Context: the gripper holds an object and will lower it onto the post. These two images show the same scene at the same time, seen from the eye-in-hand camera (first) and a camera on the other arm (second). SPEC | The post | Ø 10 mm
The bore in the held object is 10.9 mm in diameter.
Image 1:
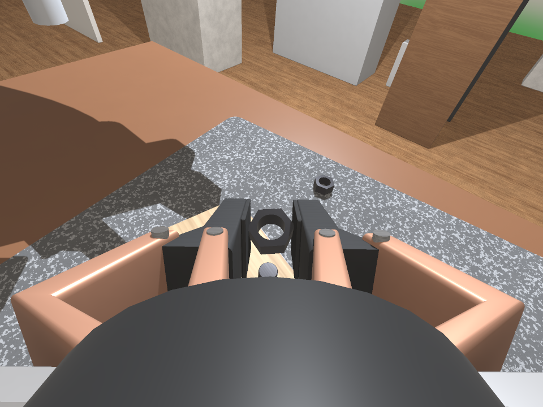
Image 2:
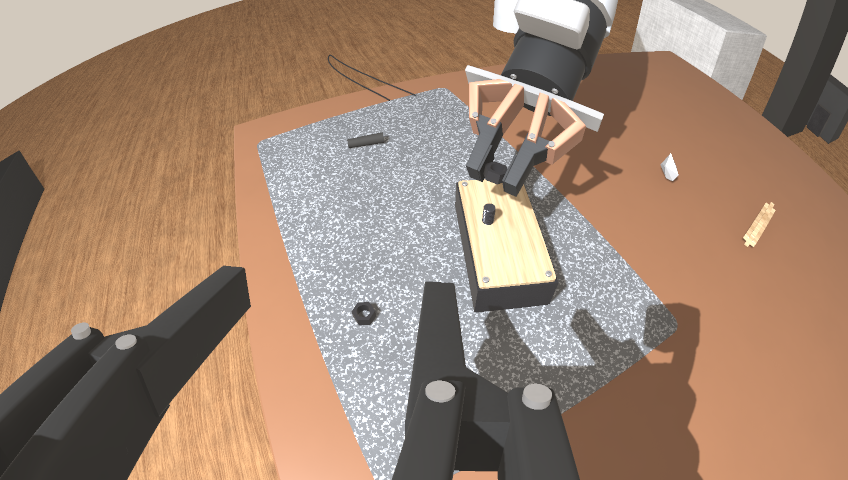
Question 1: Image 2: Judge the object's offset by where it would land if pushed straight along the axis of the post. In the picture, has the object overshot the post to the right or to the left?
It has overshot to the right.
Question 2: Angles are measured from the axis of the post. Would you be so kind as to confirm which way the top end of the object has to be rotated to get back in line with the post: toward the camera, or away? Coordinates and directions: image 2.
Toward
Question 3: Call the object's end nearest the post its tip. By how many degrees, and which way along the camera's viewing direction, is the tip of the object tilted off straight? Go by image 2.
8.2° toward the camera
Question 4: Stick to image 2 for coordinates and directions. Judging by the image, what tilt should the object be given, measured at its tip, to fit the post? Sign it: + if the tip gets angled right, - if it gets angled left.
6.6°
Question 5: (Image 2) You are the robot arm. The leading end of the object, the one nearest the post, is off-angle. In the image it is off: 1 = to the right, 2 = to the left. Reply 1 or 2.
2
